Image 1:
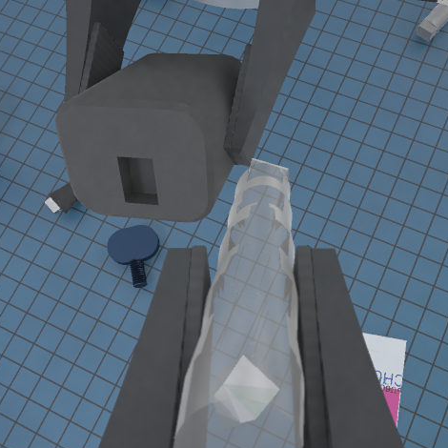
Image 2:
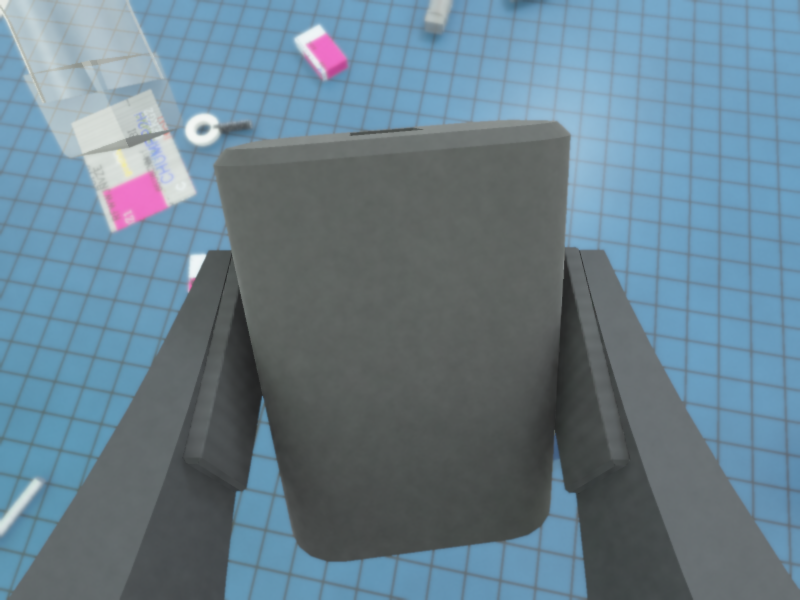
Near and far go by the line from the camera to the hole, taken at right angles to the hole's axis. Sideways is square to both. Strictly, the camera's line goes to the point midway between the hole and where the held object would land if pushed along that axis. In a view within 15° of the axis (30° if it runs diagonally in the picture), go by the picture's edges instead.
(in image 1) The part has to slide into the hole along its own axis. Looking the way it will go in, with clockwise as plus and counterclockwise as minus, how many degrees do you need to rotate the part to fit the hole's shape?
-15°

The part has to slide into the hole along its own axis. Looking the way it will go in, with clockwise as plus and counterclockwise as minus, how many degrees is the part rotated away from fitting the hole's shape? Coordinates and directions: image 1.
+15°

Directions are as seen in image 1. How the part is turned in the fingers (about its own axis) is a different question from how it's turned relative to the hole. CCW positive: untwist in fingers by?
+15°

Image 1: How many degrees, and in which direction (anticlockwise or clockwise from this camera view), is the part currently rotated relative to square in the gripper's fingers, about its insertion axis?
15°, clockwise

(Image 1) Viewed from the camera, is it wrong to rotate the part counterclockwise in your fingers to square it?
No

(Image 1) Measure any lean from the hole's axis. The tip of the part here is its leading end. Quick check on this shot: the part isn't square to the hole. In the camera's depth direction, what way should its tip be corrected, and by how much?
Toward the camera, 10°

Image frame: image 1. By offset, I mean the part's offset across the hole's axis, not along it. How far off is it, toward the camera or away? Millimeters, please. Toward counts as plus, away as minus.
+19 mm

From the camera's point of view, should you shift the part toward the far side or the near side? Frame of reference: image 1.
The far side

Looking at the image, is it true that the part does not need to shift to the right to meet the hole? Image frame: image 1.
Yes

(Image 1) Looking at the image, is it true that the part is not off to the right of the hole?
No

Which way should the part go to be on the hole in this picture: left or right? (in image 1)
left
